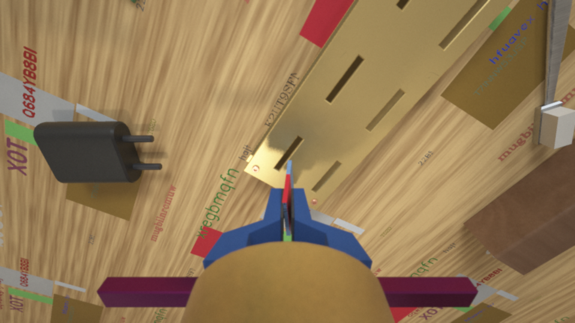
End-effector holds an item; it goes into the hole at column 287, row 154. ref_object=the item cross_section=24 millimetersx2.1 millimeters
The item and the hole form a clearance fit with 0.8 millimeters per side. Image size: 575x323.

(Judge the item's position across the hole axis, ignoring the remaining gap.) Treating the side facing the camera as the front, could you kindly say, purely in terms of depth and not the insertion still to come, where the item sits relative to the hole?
Behind it

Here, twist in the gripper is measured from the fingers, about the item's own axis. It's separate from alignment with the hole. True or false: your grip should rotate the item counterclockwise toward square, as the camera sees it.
False

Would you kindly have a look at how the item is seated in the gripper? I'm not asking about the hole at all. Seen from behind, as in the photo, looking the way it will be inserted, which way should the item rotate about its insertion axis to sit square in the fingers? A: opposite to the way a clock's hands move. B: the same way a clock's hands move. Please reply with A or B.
B

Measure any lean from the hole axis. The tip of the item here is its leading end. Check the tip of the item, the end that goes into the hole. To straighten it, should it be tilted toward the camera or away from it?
Away from it

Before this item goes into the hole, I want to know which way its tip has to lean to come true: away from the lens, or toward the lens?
Away from the lens

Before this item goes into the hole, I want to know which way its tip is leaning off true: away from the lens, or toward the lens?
Toward the lens

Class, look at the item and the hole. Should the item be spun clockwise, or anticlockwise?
clockwise

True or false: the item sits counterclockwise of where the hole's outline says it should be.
True.

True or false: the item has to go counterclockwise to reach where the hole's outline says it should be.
False.

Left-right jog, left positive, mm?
1.7 mm

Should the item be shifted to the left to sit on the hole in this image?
Yes

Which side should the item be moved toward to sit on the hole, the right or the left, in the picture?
left

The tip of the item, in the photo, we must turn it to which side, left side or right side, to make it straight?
left

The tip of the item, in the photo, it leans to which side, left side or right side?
right
